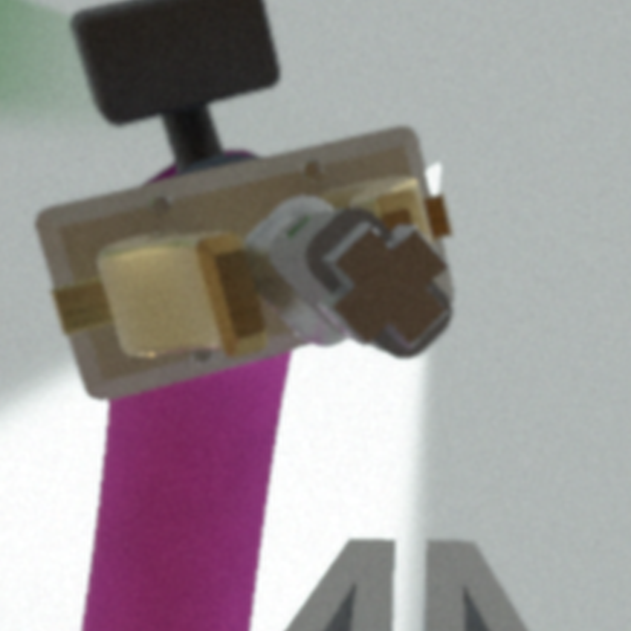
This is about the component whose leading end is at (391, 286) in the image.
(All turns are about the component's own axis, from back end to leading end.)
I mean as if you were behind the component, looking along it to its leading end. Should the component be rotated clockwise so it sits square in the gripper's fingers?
no
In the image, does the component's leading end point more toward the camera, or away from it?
toward
